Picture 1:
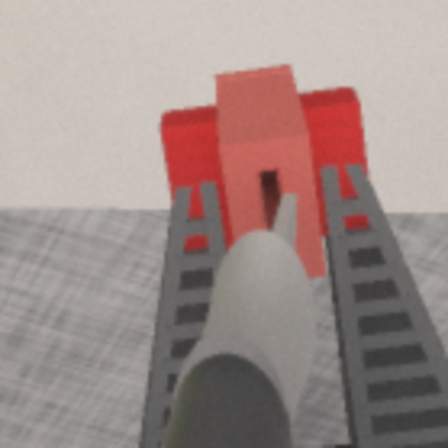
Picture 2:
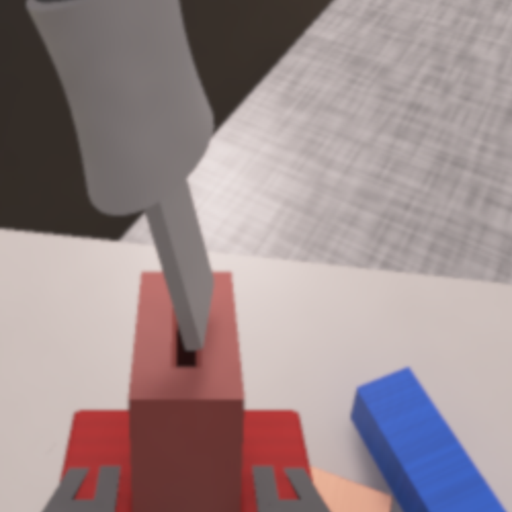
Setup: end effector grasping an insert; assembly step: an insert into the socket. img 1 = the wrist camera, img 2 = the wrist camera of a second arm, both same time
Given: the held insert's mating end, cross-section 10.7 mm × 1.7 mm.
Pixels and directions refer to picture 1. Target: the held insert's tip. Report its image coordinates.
[289, 229]
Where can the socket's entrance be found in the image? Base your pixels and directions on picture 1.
[273, 212]
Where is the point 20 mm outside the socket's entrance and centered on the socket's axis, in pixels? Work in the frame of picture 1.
[287, 302]
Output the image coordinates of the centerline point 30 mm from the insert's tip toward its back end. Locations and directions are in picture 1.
[245, 387]
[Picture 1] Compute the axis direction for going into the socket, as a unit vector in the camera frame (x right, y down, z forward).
[0.01, -0.29, 0.96]
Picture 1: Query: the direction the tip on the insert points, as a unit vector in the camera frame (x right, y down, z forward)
[0.24, -0.31, 0.92]
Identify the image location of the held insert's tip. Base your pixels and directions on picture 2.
[201, 314]
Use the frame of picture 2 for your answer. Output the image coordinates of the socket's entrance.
[186, 326]
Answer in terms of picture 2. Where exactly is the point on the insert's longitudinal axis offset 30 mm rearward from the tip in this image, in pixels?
[127, 52]
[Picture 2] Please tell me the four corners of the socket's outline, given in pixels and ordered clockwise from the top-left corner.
[177, 294], [195, 294], [197, 364], [175, 364]
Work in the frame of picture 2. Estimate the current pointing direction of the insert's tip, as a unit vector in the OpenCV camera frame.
[0.23, 0.91, 0.35]
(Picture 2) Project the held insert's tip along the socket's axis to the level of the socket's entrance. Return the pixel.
[201, 334]
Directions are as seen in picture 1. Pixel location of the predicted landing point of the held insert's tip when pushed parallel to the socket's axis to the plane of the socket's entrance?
[287, 219]
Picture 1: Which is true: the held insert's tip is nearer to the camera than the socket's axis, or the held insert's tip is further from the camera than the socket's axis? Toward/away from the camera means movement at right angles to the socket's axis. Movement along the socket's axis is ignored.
further
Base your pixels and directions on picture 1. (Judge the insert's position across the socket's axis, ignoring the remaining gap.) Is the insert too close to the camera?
No.
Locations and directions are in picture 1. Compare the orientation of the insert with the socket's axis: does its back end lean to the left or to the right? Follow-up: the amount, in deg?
left, 13 degrees
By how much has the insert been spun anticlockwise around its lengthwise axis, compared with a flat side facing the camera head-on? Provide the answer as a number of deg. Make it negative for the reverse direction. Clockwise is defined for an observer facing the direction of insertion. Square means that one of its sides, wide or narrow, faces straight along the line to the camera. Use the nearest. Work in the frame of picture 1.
12
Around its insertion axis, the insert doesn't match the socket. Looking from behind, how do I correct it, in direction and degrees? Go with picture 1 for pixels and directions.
Counter-clockwise by 9°
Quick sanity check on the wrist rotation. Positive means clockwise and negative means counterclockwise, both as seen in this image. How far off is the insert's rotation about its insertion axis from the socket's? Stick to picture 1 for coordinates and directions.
9°
